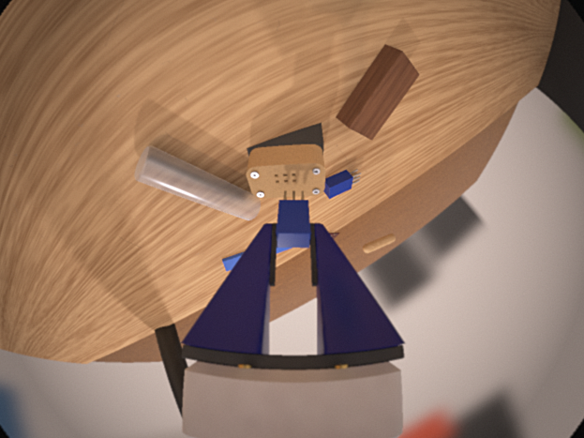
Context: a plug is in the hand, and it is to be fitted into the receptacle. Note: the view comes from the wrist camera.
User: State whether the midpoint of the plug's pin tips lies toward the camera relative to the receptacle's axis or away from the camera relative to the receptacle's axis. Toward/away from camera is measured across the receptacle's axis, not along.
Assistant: Away
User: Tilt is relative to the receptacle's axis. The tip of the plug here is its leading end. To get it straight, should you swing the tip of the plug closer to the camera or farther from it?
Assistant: closer
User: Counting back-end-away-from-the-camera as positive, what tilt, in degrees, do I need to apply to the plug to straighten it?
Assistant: 13 degrees
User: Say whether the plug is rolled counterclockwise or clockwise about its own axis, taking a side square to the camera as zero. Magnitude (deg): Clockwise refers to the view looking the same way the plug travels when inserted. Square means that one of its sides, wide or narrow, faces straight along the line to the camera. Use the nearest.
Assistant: 1 degree counterclockwise
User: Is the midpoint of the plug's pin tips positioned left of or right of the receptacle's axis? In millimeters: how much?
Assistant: 5.1 mm right
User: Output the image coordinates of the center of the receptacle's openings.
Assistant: (285, 178)
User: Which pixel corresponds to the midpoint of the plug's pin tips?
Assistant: (293, 195)
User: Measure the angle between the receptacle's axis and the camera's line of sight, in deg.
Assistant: 47
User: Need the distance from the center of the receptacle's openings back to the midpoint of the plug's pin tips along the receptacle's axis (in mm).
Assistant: 6.0
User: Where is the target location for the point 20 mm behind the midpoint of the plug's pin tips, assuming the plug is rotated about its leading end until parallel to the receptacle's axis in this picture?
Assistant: (294, 223)
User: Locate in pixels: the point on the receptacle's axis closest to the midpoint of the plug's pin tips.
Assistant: (285, 186)
